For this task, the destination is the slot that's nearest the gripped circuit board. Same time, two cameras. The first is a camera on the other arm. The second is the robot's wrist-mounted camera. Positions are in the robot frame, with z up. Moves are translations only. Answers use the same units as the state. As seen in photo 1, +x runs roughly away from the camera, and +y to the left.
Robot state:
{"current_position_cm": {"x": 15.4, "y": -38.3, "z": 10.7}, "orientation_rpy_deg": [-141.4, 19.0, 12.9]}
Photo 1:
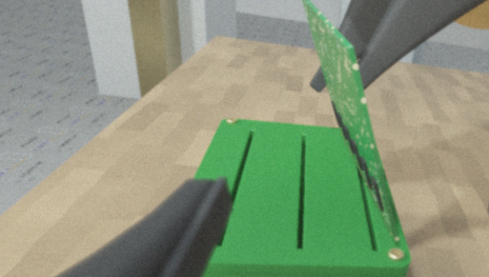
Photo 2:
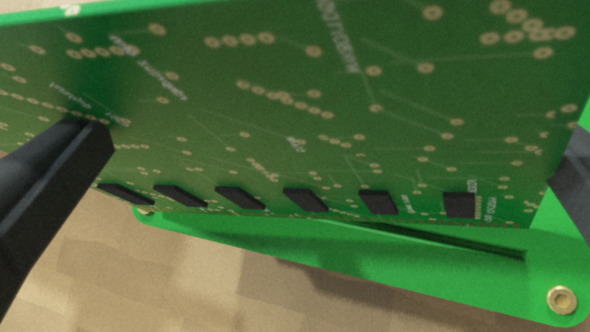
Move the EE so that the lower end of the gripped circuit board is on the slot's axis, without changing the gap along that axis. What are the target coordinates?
{"x": 15.4, "y": -38.3, "z": 10.7}
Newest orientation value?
[-141.4, 19.0, 12.9]
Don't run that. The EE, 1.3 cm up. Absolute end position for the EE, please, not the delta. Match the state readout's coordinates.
{"x": 15.4, "y": -38.3, "z": 12.0}
